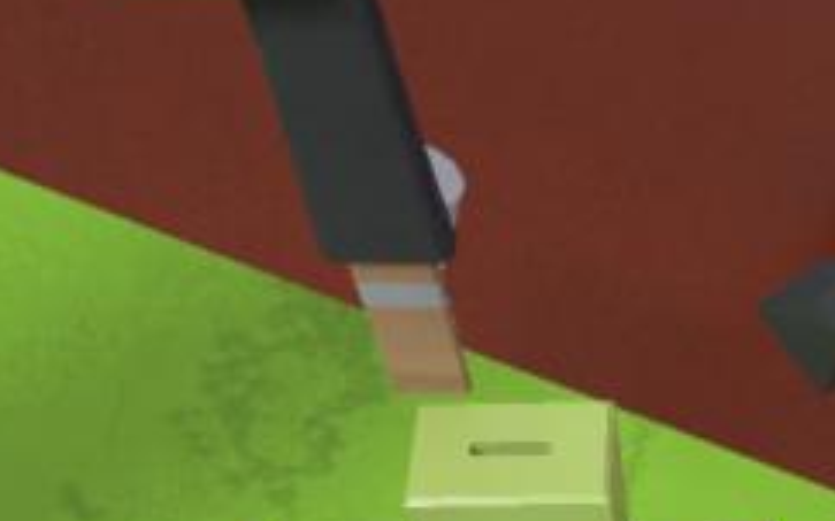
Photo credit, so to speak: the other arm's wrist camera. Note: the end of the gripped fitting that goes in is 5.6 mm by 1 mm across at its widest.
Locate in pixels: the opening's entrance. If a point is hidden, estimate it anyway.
(511, 448)
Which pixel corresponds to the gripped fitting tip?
(433, 389)
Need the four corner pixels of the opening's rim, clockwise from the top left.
(470, 443), (553, 441), (552, 454), (468, 456)
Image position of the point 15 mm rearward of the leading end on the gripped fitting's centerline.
(382, 227)
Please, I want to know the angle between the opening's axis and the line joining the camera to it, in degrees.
44
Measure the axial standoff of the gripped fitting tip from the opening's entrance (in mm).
1
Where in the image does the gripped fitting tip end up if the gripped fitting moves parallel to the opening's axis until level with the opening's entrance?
(437, 401)
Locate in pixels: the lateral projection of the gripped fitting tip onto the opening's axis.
(508, 437)
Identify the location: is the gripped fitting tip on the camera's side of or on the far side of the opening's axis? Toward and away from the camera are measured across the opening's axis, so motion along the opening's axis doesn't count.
Far side
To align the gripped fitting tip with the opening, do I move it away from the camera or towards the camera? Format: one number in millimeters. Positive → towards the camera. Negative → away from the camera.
6
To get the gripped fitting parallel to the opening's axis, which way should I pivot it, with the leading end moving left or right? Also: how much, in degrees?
1° left
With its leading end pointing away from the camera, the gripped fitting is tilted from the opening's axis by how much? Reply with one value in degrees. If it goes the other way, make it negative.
5
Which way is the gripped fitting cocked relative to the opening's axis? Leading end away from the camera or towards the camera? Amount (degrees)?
5° away
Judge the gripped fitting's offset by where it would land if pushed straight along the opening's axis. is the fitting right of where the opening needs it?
no
